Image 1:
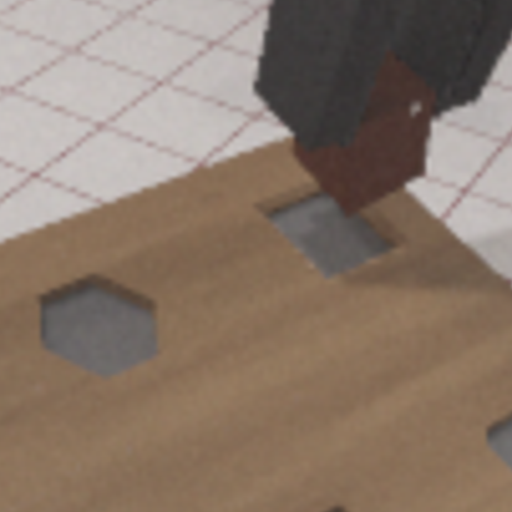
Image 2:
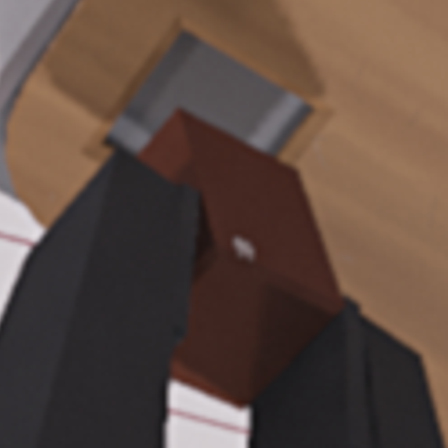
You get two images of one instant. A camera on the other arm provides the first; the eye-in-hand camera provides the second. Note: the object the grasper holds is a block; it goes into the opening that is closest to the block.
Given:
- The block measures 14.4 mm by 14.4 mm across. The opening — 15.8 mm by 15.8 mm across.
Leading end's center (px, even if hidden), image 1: (357, 168)
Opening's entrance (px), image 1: (333, 224)
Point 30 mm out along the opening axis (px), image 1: (385, 77)
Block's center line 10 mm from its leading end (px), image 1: (361, 125)
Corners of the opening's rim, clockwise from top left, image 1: (264, 207), (336, 178), (401, 241), (329, 273)
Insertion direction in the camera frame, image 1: [-0.21, 0.80, 0.56]
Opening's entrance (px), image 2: (206, 132)
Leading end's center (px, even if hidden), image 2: (191, 186)
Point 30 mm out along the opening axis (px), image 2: (188, 303)
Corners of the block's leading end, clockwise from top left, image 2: (178, 110), (285, 166), (202, 256), (96, 205)
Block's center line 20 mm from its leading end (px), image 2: (230, 336)
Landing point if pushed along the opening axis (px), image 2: (198, 126)
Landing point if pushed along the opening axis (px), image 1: (337, 222)

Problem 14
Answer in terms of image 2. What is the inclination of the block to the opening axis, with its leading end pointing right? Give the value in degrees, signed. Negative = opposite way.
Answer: -14

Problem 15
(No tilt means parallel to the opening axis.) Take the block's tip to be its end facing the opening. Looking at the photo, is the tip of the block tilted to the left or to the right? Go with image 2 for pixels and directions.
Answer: To the left.

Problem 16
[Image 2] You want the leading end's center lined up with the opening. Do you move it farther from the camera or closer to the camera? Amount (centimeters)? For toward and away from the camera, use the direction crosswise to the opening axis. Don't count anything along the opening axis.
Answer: Farther, 0.05 cm

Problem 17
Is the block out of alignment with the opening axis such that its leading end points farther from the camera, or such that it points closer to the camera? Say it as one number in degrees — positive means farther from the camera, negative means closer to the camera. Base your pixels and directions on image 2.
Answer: -8

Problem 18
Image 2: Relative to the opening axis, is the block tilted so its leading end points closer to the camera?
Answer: Yes

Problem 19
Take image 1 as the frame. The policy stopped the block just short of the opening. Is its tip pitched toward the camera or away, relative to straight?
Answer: Its tip is pitched away from the camera.
